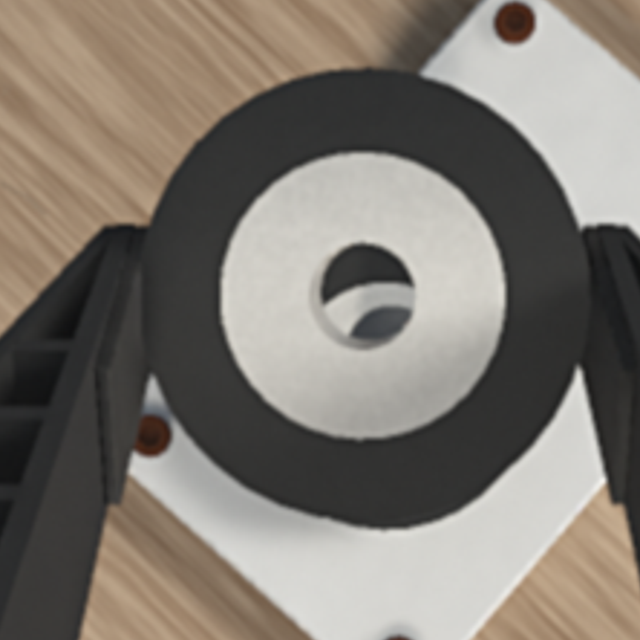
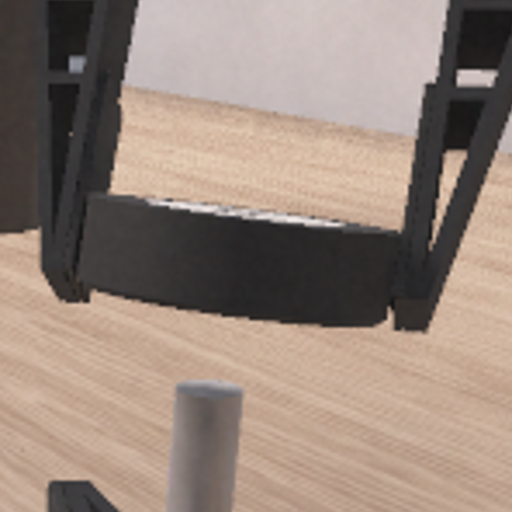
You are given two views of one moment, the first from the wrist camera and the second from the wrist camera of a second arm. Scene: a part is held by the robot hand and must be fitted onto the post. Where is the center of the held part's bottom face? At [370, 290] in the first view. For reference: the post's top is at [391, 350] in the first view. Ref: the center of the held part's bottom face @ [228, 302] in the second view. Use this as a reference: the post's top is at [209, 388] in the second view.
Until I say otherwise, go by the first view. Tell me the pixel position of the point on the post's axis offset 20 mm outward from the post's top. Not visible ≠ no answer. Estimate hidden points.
[394, 334]
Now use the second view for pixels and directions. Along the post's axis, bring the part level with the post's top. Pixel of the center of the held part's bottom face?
[219, 399]
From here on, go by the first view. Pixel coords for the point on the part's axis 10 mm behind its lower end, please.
[362, 295]
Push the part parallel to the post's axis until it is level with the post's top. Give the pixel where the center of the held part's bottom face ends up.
[370, 303]
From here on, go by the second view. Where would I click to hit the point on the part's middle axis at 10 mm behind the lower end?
[242, 219]
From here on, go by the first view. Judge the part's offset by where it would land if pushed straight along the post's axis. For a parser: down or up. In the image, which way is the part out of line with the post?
up
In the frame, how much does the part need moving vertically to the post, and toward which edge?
4 mm, toward the bottom edge
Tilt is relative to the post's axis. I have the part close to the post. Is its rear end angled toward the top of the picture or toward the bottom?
Bottom
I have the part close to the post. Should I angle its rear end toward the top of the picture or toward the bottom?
Top
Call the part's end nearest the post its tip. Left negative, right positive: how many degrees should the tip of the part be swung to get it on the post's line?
-4°
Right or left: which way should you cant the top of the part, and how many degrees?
Right, 4 degrees
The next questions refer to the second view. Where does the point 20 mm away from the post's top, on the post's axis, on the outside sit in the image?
[222, 232]
